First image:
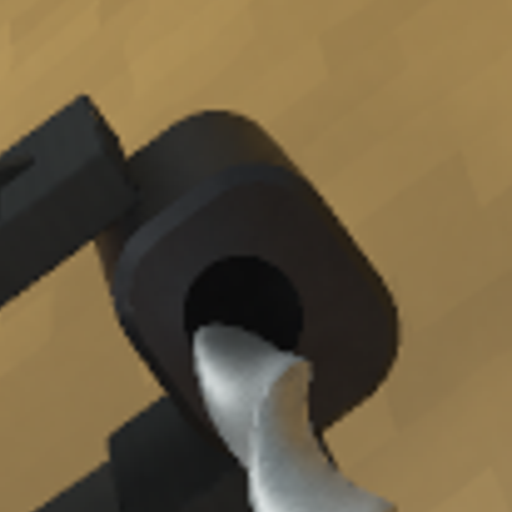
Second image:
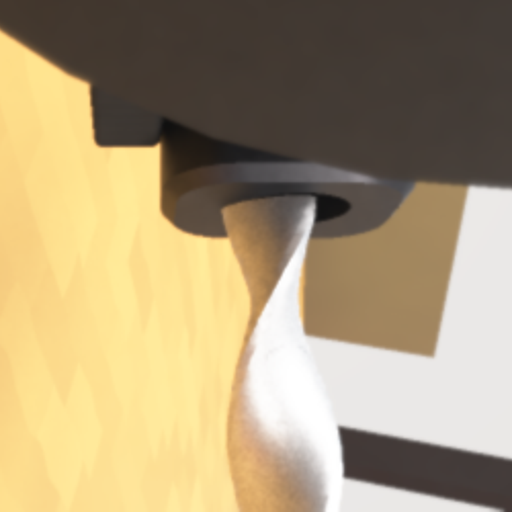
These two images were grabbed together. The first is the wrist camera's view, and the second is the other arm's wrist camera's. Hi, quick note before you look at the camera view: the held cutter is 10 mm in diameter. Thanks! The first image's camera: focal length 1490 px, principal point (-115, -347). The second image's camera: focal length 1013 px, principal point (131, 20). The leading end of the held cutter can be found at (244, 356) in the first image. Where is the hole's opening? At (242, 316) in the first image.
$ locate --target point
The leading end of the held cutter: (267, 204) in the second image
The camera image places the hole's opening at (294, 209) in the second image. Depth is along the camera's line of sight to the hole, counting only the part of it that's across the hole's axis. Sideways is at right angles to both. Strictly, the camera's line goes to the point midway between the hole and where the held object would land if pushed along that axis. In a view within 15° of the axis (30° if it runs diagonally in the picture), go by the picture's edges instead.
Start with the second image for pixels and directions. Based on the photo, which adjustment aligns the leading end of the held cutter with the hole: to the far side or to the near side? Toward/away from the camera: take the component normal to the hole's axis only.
far side
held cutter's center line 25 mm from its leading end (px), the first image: (310, 489)
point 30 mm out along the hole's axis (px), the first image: (324, 472)
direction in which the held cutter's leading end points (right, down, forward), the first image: [0.04, 0.06, 1.00]
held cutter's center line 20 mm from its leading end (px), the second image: (281, 423)
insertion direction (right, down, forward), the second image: [0.00, -0.89, 0.45]
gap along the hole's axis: 0.1 mm
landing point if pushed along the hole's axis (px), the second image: (267, 203)
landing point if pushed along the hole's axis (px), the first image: (244, 356)
